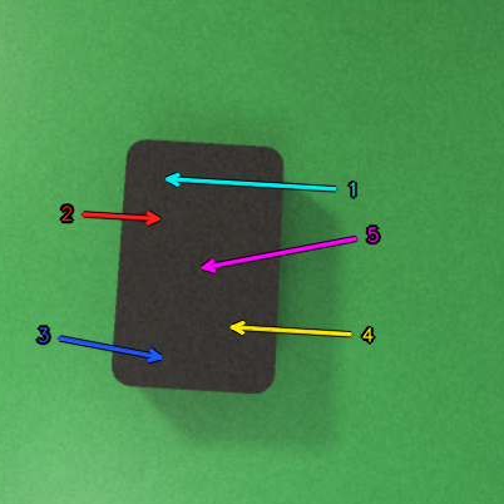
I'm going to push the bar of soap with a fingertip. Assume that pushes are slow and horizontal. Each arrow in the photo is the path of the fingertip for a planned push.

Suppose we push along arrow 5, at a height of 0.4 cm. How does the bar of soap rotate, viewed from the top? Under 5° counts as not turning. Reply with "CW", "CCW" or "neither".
neither
